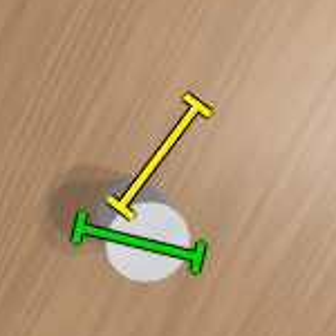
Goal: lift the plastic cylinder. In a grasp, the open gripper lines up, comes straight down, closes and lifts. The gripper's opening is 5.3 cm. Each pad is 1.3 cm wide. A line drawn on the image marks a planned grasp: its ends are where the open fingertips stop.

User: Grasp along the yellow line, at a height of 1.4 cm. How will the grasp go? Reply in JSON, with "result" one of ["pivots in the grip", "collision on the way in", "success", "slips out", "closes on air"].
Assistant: {"result": "collision on the way in"}
